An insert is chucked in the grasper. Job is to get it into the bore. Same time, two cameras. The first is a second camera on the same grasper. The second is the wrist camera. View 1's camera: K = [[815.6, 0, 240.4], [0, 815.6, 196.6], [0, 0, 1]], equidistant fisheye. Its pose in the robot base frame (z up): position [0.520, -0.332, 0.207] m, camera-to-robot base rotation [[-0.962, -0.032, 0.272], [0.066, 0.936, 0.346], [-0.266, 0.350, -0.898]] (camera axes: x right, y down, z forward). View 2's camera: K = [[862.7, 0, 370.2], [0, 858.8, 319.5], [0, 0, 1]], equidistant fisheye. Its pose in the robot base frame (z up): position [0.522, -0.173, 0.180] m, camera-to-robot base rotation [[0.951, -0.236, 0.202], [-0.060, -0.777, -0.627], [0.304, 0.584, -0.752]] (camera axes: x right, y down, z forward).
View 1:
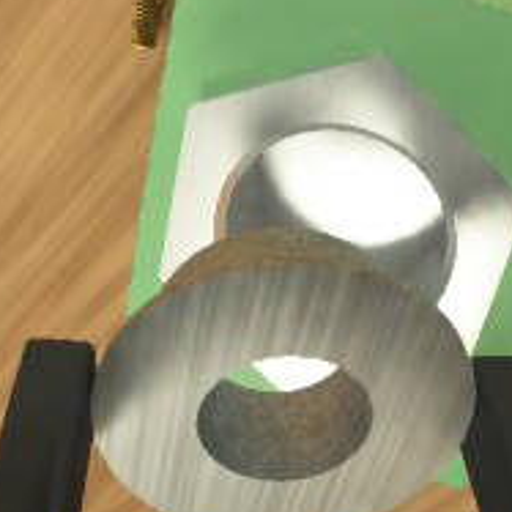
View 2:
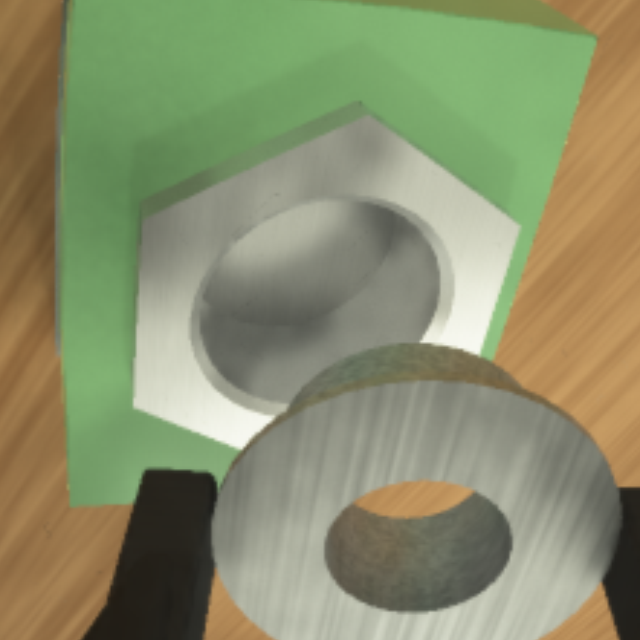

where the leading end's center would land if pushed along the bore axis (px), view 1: (319, 241)
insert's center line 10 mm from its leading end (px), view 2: (414, 502)
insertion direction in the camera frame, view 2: [-0.30, -0.58, 0.75]
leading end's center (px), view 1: (277, 334)
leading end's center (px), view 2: (410, 457)

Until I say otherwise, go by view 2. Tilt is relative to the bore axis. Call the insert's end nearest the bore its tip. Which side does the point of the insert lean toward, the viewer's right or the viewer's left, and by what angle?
The viewer's right, 13°

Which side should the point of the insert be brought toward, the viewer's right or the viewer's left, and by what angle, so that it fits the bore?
The viewer's left, 13°

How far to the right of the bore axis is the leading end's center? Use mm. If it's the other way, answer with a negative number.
2.4
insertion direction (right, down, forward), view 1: [0.27, -0.35, 0.90]
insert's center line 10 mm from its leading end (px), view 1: (281, 377)

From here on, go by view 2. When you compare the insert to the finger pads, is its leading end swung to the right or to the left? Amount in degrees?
0 degrees
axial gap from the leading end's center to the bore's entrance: 36.5 mm
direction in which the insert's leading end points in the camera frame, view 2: [-0.02, -0.49, 0.87]
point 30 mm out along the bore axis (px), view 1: (301, 317)

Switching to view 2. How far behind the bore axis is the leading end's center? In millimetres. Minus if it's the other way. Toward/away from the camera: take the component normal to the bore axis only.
0.9
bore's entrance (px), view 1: (332, 243)
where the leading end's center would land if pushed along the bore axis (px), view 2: (340, 314)
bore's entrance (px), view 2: (326, 316)

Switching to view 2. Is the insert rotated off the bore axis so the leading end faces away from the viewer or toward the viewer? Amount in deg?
13 degrees away

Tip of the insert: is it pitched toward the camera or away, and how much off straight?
Away, 13°
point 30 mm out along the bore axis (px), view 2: (379, 431)
